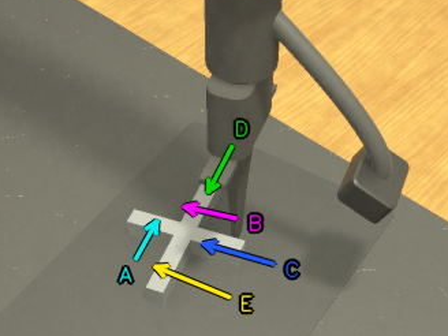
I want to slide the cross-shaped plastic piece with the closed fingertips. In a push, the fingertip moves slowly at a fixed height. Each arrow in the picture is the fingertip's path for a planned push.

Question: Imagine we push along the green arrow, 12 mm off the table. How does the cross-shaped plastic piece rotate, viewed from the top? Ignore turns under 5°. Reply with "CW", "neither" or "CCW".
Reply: neither

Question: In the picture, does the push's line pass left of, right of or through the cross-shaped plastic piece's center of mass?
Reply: Through it

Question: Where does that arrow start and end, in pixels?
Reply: From [232, 146] to [208, 192]
